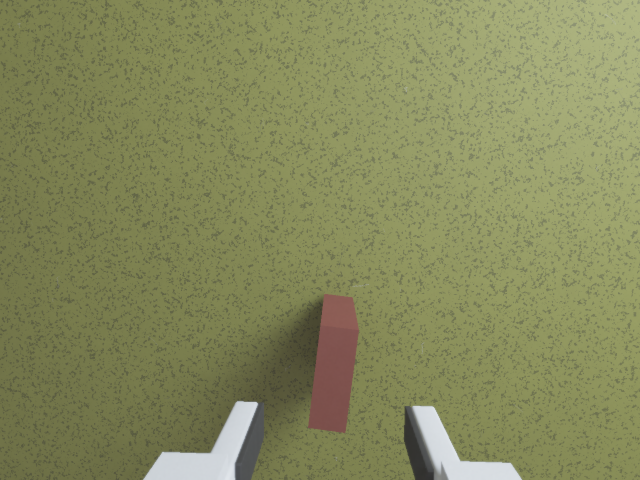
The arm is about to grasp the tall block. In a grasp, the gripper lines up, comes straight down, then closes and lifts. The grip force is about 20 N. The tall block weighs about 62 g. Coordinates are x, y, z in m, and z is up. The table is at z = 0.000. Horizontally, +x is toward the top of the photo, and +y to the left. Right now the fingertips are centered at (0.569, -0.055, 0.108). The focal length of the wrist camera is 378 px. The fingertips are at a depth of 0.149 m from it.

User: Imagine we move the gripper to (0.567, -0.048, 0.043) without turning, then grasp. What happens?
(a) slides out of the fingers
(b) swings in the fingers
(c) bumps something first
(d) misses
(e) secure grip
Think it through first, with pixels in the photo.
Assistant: Open fingertips: (272, 358) and (369, 360)
Their height above the table: 0.043 m
Way in: clear.
The fingers overlap it by 0.023 m from their tips.
Width at the pads: 0.022 m
Once gripped, the pads press on it head-on.
Weight: about 62 g
Center of mass: (333, 353), 0.001 m horizontally from the middle of where it's gripped
The pads can hold that.
Answer: e
